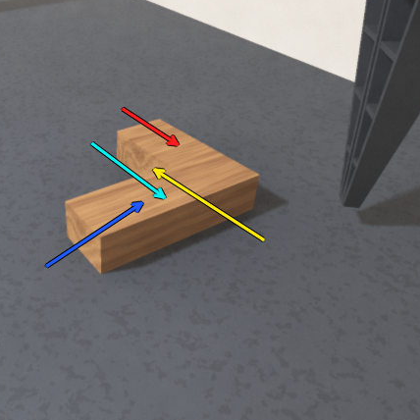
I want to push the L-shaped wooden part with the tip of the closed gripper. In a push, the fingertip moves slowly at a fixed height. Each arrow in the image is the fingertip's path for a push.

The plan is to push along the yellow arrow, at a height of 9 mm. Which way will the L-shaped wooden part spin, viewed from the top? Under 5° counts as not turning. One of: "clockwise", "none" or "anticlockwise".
anticlockwise
